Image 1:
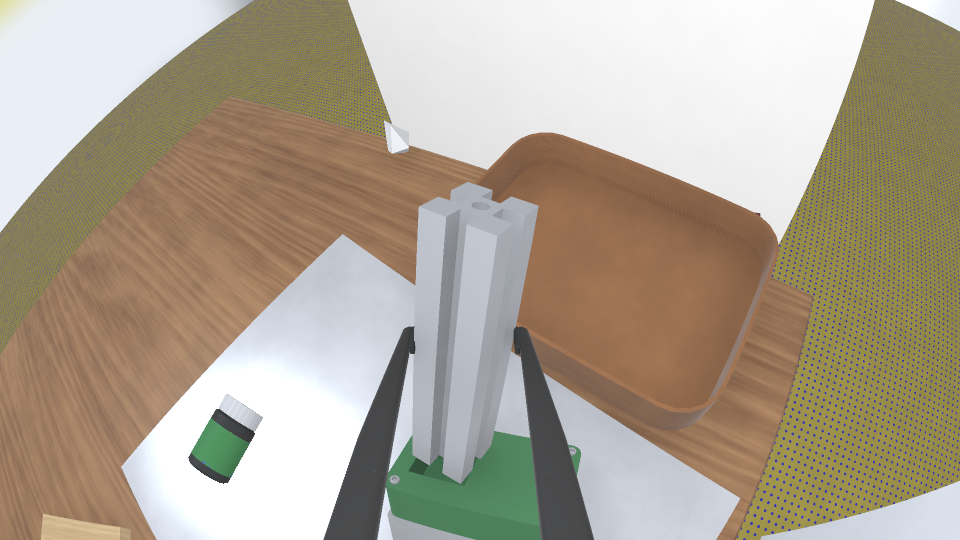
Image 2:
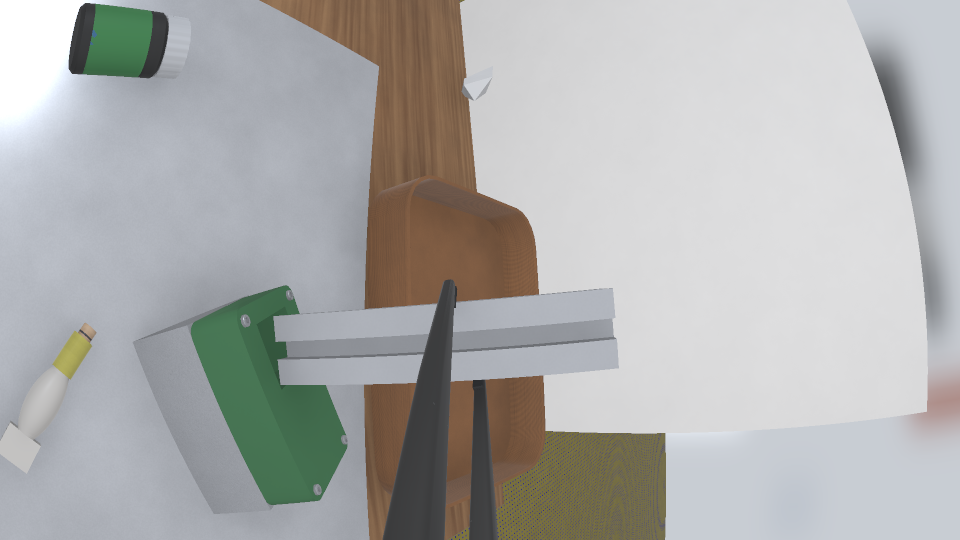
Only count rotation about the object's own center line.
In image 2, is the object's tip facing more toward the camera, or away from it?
Away
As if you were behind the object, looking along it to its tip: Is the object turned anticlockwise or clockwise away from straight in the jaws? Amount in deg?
Clockwise, 31.6 deg
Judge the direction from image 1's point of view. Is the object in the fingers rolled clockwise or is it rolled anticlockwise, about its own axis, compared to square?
Clockwise
